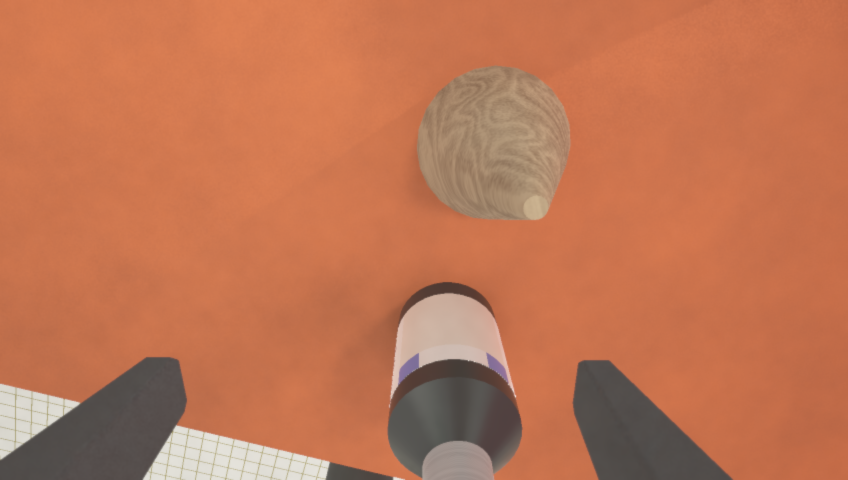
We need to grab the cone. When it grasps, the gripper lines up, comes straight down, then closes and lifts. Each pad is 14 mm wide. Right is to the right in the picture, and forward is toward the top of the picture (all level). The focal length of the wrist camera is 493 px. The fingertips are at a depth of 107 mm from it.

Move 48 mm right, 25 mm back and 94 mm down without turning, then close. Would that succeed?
No

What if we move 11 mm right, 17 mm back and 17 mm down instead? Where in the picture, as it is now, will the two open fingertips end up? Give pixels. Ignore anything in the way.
(266, 394) and (592, 397)

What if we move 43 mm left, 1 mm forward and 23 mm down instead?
(60, 319) and (386, 321)
